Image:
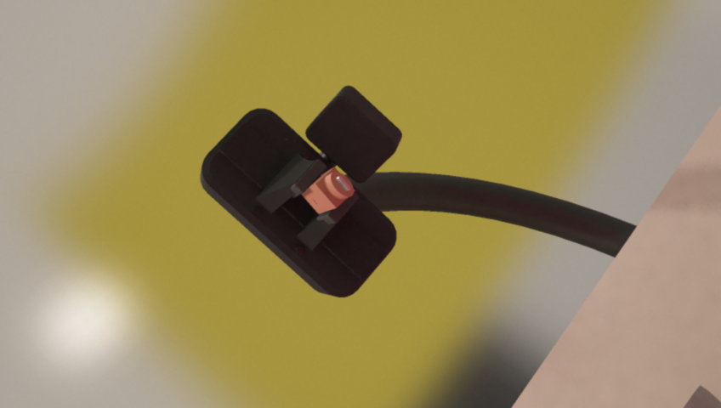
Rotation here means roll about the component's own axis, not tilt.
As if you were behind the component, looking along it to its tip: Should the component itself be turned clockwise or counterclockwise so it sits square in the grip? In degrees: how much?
6° clockwise

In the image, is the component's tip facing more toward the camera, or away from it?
Toward

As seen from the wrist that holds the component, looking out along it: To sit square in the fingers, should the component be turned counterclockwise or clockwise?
Clockwise
